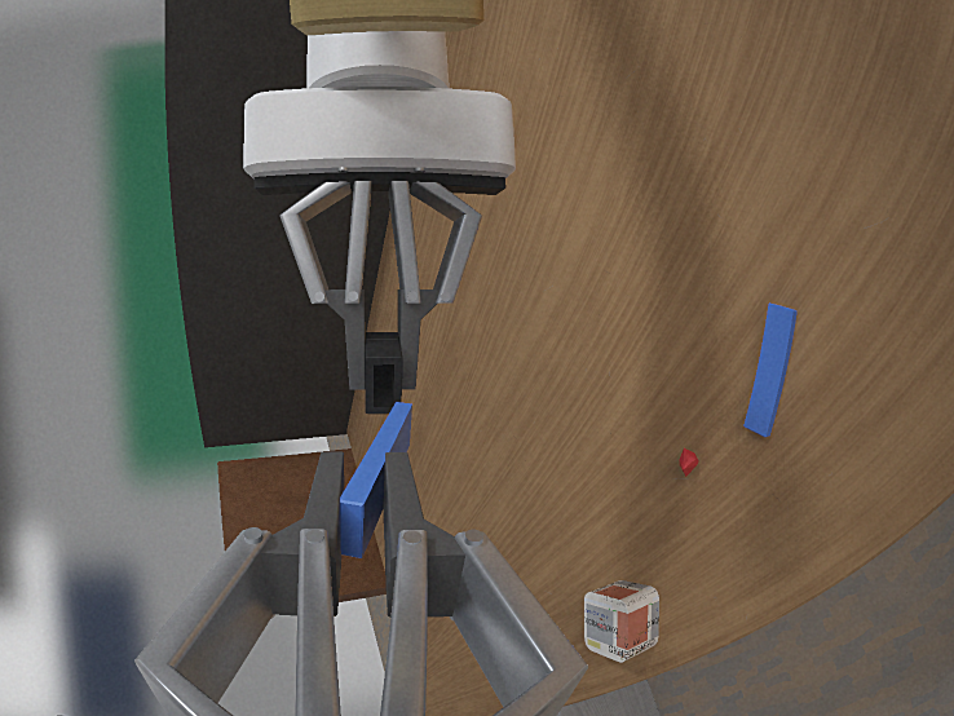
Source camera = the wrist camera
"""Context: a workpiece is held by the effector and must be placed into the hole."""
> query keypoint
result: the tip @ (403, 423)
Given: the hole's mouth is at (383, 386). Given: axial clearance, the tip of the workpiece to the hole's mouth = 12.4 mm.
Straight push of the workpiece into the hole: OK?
No. Swing the workpiece's rear end 13.1° to the right and 11.3° away from the viewer, pivoting on its tip. Shift the workpiece 7.0 mm to the left and 12.4 mm toward the viewer. Then push it straight in.

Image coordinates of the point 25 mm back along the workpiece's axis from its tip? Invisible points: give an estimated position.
(391, 447)

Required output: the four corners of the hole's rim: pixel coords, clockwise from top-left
(373, 364), (394, 364), (393, 407), (373, 407)

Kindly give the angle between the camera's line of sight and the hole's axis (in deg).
27.7

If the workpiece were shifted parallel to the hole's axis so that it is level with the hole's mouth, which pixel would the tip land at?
(401, 408)
